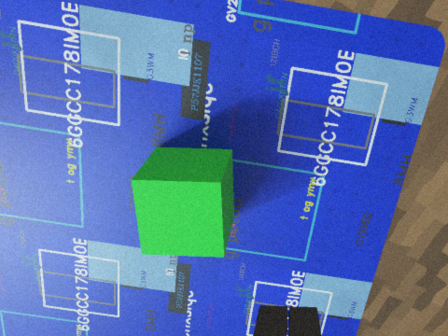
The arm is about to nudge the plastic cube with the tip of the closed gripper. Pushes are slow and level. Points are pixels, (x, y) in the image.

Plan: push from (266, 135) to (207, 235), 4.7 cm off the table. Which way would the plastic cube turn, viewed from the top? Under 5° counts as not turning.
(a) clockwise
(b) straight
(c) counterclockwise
a
